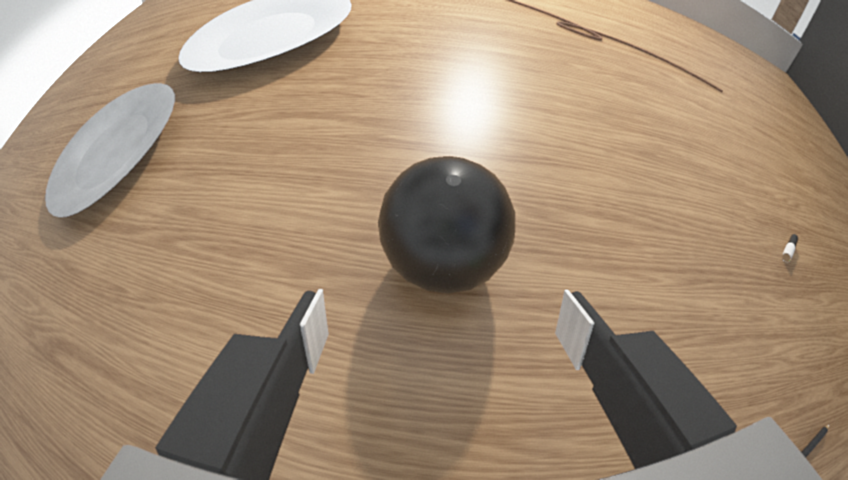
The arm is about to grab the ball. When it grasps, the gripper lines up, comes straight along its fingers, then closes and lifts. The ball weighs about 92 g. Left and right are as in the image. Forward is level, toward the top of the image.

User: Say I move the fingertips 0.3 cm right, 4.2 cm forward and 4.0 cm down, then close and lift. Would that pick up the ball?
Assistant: Yes

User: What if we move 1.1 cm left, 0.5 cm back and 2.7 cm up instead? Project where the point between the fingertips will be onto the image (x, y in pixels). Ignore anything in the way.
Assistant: (410, 300)

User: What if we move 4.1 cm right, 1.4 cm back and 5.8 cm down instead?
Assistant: (519, 377)
